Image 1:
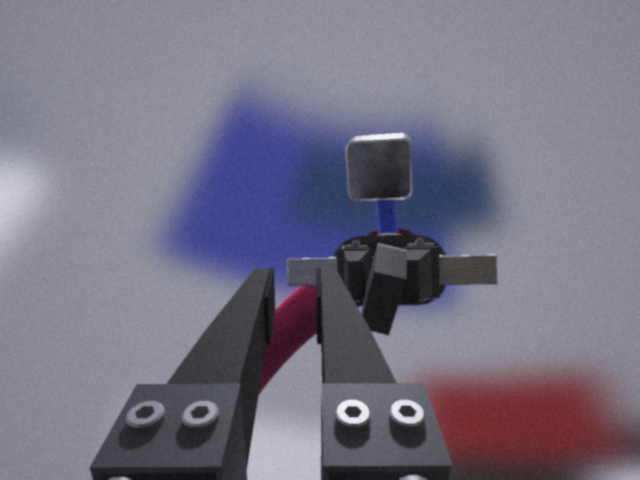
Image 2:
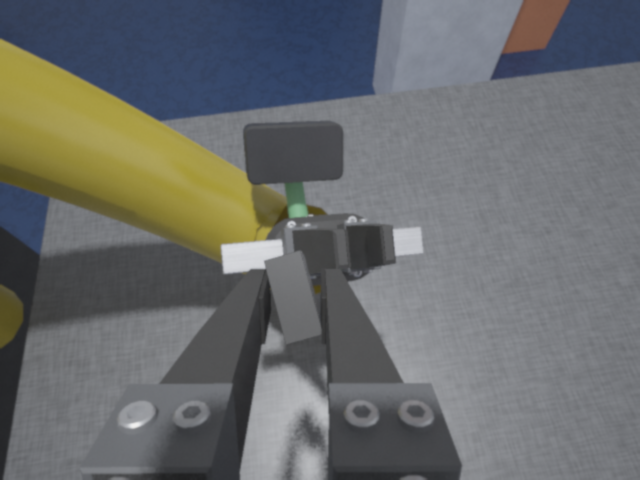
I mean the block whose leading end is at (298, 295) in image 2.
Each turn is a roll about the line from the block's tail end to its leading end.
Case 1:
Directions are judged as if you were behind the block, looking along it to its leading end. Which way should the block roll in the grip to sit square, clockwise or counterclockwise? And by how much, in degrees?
Clockwise, 16°

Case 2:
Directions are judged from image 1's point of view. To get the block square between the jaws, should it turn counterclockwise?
Yes

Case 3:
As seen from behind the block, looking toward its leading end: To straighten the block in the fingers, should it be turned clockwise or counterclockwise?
Clockwise

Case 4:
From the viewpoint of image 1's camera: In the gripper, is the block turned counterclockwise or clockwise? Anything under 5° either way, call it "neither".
Clockwise

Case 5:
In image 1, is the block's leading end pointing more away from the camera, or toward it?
Toward
